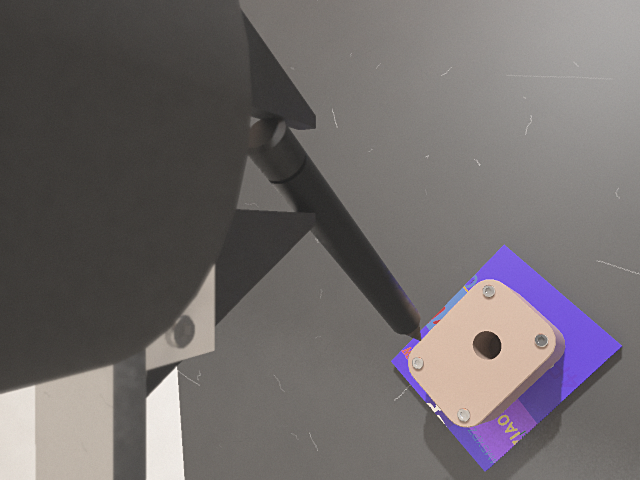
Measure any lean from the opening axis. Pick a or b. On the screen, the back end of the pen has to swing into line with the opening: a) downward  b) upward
a

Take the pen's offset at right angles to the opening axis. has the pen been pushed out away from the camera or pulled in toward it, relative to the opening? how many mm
pushed out away from the camera, 15.4 mm
